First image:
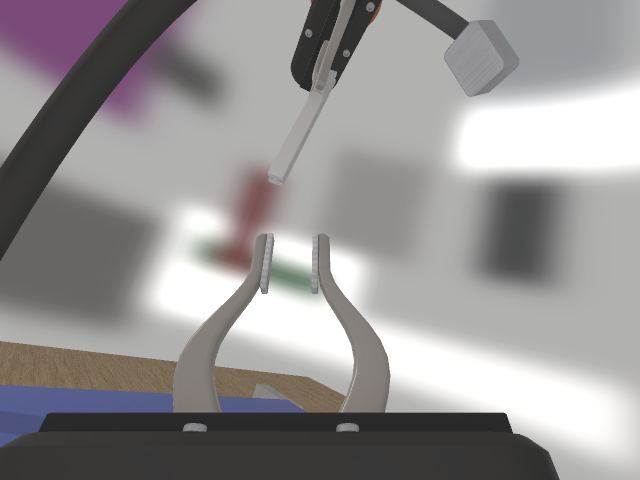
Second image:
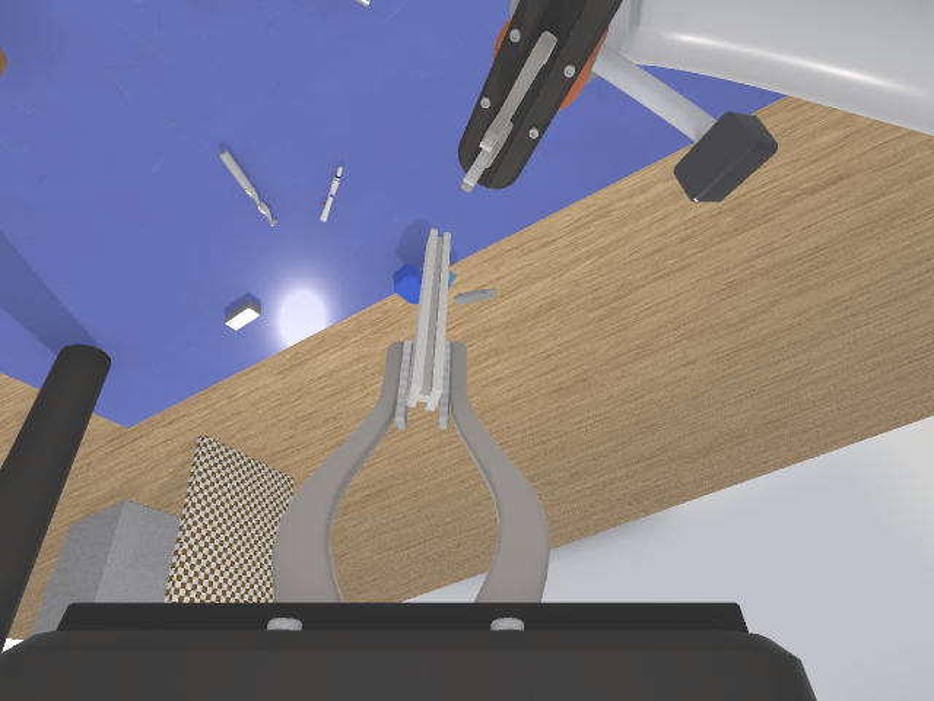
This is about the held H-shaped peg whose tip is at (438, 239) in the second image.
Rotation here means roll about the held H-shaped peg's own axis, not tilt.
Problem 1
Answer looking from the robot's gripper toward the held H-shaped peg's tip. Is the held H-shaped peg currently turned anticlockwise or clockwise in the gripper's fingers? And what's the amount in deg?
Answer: 17° clockwise
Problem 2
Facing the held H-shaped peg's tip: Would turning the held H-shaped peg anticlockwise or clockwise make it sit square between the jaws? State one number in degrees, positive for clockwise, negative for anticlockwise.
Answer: 17
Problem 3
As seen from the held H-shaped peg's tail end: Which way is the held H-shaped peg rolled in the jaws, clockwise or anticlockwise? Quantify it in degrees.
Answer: 17° clockwise
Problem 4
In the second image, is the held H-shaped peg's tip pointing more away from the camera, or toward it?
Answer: away
